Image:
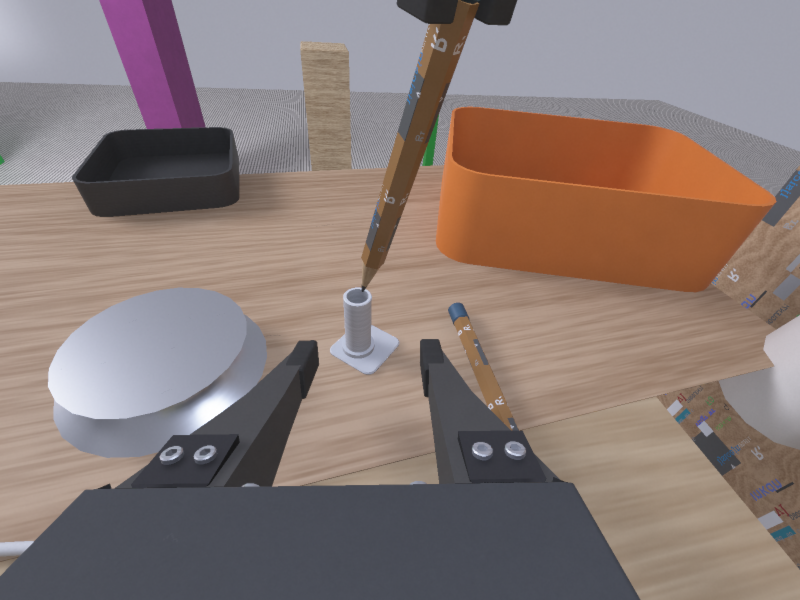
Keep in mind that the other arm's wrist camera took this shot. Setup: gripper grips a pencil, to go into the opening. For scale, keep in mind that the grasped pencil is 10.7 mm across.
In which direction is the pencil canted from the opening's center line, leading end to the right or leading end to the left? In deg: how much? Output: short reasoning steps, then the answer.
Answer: Leading end at (362, 291)
50 mm back along its center line: (387, 215)
If it were straight, that would be at (362, 198)
The difference has a component of 24.4 px to the right
At about 2.48 px/mm, that's 24.4 / 2.48 = 9.8 mm
Its tail end leans asin(9.8 / 50) = 11° that way, so its leading end points to the left
Final answer: left, 11°
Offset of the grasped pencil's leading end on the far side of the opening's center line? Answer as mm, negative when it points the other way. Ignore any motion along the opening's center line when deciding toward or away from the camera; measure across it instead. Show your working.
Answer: Leading end at (362, 291), opening at (357, 296)
Gap along the axis ≈ 4.1 mm
Pushed straight in, it lands at (362, 297)
Its miss has a component of 1.4 px nearer to the camera
Scale that way ≈ 1.29 px/mm
Offset = 1.4 / 1.29 = 1.1 mm
Final answer: -1.1
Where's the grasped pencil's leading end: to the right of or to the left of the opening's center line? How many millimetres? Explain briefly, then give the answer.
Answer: Leading end at (362, 291), opening at (357, 296)
Gap along the axis ≈ 4.1 mm
Pushed straight in, it lands at (362, 297)
Its miss has a component of 4.9 px to the right
Scale that way ≈ 1.97 px/mm
Offset = 4.9 / 1.97 = 2.5 mm
Final answer: right, 2.5 mm
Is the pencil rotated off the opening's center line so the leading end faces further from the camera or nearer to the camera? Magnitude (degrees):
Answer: further, 12°
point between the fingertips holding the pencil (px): (454, 16)
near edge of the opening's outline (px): (357, 303)
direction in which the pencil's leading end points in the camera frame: [-0.28, 0.59, 0.76]
